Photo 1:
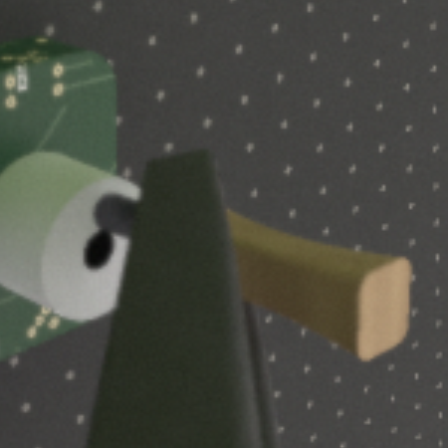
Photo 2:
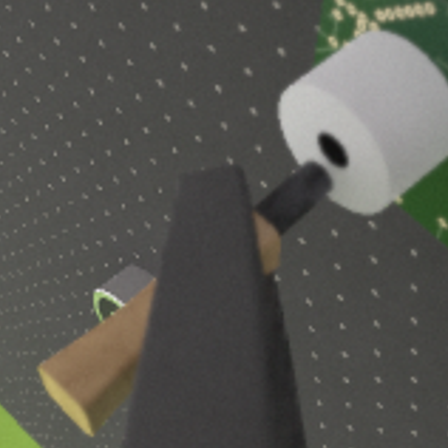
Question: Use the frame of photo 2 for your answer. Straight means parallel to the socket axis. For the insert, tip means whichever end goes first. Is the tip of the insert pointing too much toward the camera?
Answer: Yes

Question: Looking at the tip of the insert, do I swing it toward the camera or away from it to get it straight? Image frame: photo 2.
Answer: Away

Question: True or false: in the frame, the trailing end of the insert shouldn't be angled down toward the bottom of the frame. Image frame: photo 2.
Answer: True

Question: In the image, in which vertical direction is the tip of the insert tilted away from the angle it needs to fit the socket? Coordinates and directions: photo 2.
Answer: Up

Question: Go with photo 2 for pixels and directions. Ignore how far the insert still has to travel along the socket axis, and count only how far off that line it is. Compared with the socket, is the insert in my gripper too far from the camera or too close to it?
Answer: It's too far from the camera.

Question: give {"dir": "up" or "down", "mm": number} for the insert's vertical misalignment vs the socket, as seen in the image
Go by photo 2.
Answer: {"dir": "down", "mm": 1}

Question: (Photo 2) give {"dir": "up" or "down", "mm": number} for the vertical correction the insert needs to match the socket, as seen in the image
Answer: {"dir": "up", "mm": 1}
